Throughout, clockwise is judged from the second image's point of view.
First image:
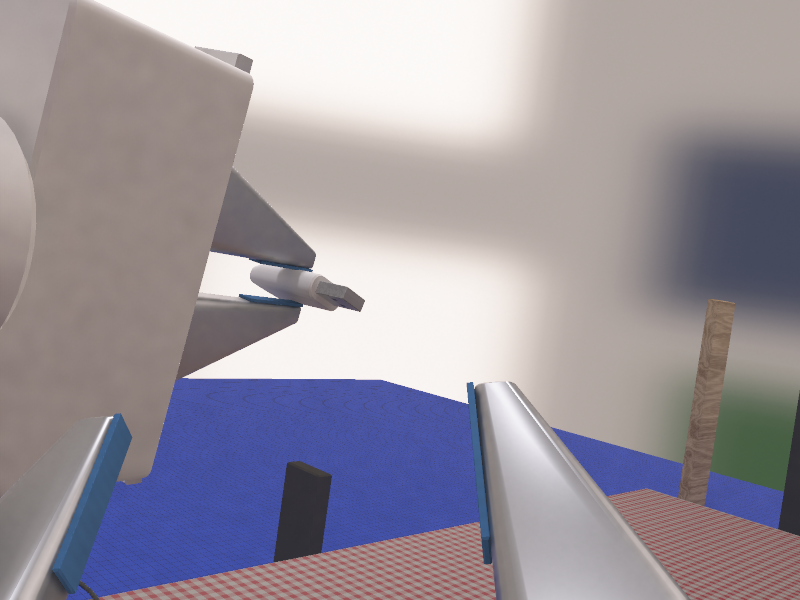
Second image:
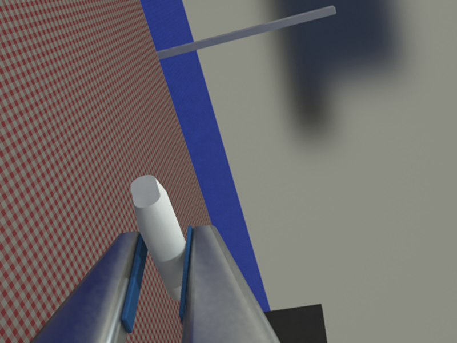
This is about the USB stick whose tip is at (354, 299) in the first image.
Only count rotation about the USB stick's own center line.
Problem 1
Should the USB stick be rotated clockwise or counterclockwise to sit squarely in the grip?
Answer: Clockwise
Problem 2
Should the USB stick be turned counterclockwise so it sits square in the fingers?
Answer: No
